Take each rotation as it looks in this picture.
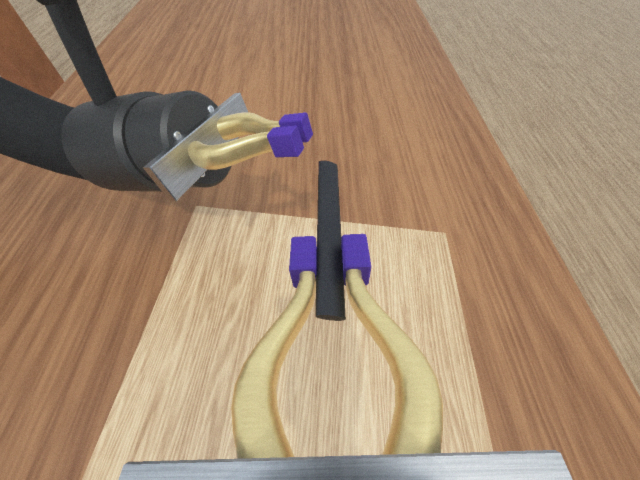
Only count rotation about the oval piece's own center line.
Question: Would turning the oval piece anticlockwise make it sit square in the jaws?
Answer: yes
